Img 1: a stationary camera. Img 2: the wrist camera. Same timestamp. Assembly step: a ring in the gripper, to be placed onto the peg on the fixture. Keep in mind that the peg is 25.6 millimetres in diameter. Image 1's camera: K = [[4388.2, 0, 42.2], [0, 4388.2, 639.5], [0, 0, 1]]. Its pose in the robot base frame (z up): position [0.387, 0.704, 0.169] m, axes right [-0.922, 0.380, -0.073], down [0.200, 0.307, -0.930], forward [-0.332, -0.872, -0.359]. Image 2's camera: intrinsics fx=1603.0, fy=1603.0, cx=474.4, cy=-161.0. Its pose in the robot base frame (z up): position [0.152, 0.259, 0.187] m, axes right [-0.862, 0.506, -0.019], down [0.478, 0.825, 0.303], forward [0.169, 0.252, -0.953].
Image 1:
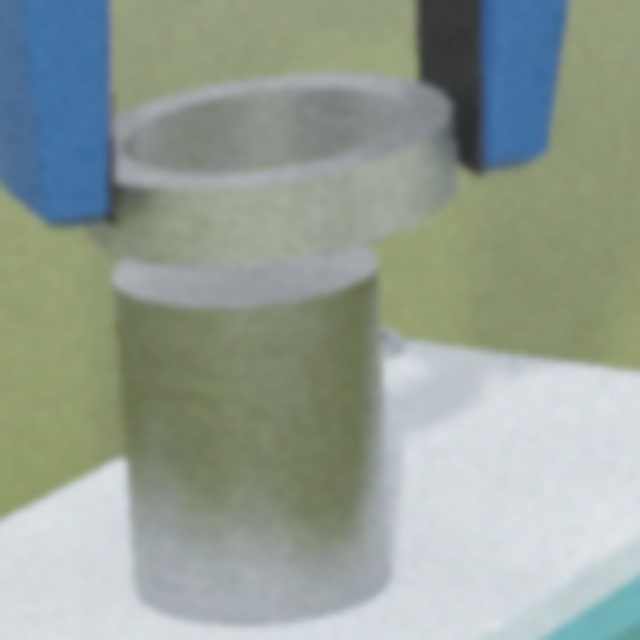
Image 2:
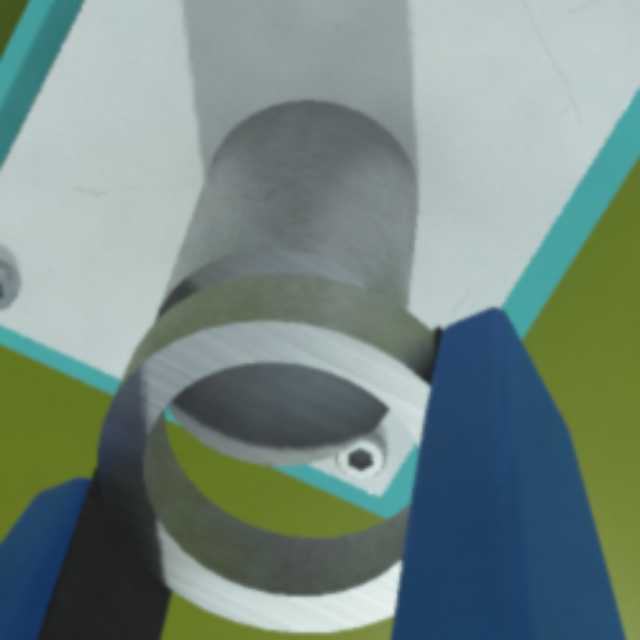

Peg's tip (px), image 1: (244, 267)
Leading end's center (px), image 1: (272, 206)
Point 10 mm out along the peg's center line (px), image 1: (238, 166)
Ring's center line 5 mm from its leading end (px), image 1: (265, 155)
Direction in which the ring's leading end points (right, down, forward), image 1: [0.14, 0.91, 0.38]
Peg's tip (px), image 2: (275, 360)
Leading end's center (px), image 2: (300, 427)
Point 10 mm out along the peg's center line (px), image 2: (261, 424)
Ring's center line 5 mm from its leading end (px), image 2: (291, 463)
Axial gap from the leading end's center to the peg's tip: 6.8 mm
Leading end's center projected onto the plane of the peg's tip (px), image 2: (309, 383)
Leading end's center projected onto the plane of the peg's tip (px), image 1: (276, 275)
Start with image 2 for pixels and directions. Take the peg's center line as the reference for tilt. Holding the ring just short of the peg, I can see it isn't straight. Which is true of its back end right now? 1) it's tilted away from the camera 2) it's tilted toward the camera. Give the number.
1
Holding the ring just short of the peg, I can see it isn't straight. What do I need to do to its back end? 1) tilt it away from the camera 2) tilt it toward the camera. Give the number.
2
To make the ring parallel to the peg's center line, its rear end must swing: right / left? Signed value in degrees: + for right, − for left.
3
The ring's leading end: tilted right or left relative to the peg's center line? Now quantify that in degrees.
3 deg right
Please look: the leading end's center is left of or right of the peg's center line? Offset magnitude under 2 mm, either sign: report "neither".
Right
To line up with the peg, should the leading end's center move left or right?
Left
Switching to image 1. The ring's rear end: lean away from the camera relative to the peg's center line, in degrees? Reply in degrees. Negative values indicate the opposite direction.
-1
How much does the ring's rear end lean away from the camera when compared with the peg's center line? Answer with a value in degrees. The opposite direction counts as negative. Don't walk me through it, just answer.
-1
